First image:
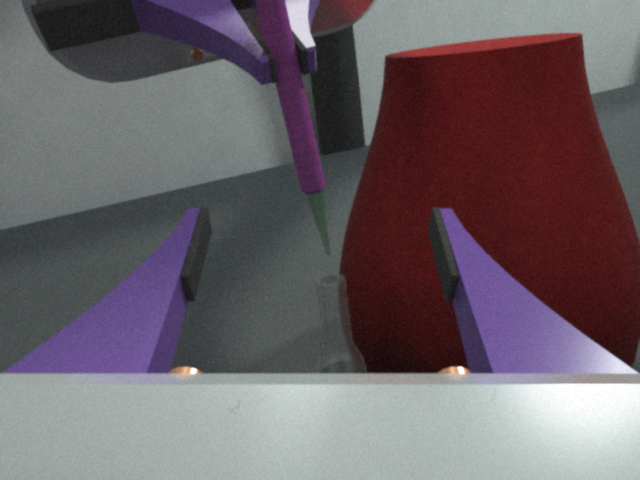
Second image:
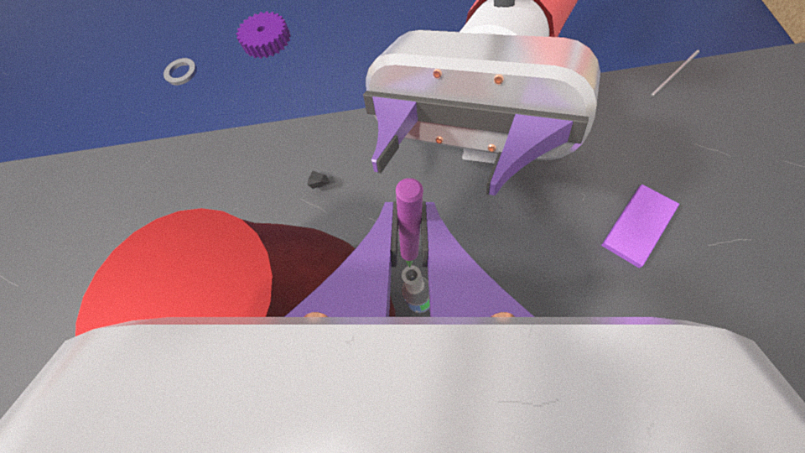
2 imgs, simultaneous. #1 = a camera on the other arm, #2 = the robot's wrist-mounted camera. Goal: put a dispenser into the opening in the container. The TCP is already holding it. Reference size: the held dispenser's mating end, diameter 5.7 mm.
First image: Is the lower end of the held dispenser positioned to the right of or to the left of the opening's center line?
right
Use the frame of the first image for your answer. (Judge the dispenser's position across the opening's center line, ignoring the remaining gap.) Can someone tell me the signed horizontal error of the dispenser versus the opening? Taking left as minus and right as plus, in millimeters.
+0.7 mm
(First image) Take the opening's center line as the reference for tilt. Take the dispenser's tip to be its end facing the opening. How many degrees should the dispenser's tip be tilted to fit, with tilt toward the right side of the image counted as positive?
-5°
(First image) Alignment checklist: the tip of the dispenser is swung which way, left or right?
right
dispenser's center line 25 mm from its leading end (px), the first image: (312, 185)
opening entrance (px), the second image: (411, 275)
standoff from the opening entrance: 10.0 mm
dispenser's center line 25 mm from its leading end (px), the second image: (409, 251)
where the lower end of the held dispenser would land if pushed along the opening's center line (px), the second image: (411, 271)
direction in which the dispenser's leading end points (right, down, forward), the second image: [0.00, 0.37, 0.93]
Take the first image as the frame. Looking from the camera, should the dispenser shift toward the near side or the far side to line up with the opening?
Far side
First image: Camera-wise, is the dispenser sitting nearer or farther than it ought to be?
nearer
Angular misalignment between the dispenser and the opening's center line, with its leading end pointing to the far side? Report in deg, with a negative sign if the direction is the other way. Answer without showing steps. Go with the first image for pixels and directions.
1
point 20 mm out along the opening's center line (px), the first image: (323, 226)
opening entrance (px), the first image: (329, 279)
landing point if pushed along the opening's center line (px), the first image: (332, 281)
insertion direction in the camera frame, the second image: [0.09, 0.39, 0.92]
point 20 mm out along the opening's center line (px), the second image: (407, 264)
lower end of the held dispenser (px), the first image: (328, 255)
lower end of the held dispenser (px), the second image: (409, 266)
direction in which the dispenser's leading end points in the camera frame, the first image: [0.21, 0.90, 0.38]
